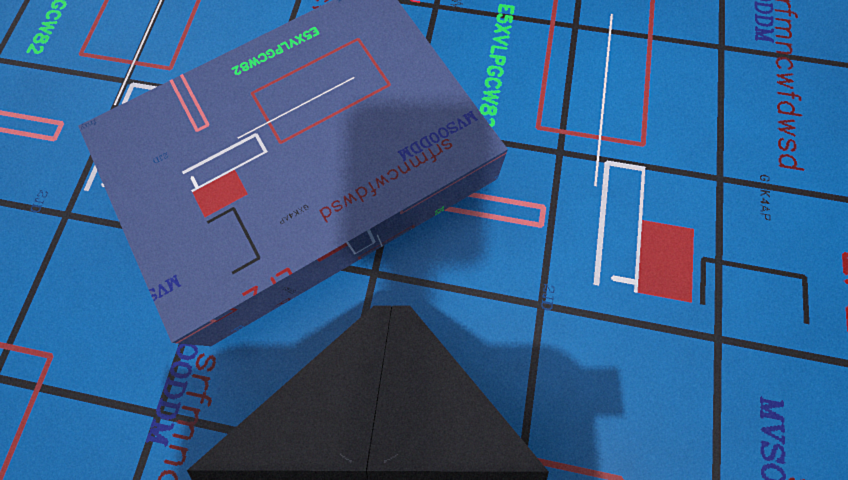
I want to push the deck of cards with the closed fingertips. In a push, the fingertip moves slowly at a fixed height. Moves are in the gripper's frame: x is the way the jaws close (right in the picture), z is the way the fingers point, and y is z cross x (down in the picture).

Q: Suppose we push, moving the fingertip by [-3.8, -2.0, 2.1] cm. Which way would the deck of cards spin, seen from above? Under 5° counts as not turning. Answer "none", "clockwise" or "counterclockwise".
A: clockwise
